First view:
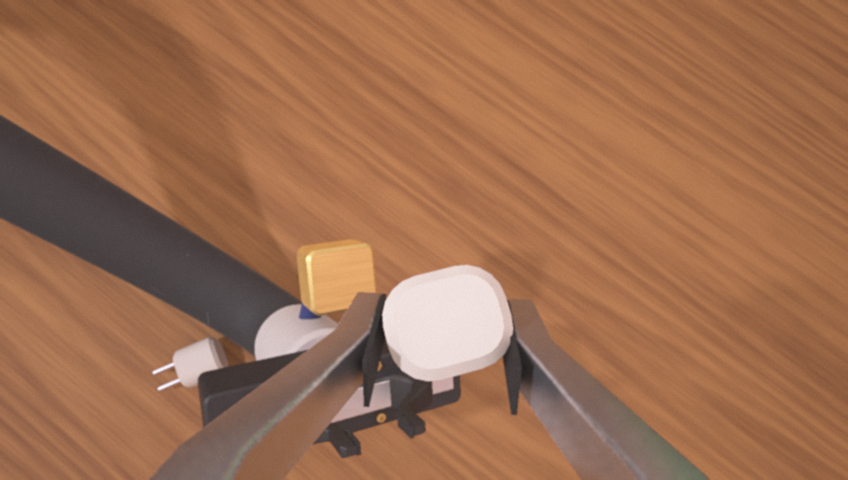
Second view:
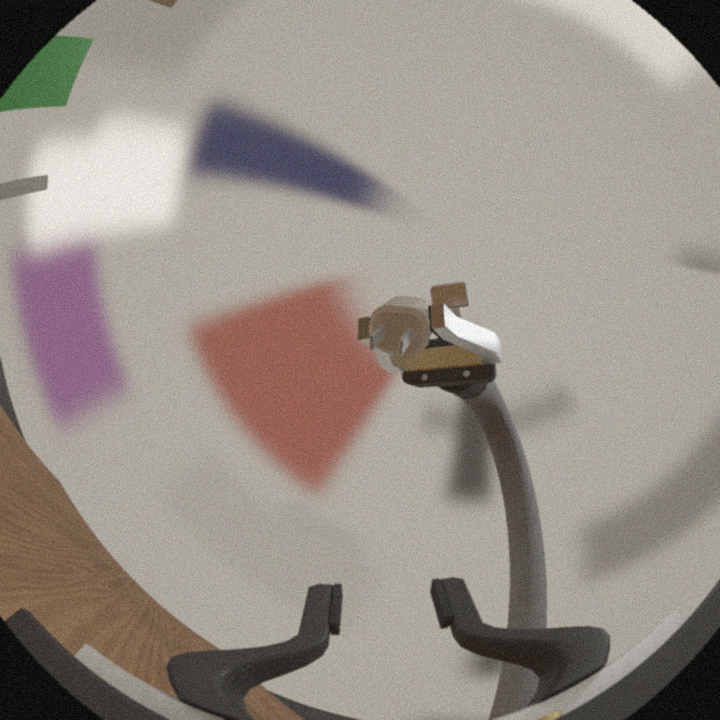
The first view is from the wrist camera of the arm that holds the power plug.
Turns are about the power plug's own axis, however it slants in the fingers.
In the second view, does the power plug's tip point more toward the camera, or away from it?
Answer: toward

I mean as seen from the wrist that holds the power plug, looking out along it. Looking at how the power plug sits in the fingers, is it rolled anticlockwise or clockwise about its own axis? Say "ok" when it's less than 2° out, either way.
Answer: anticlockwise
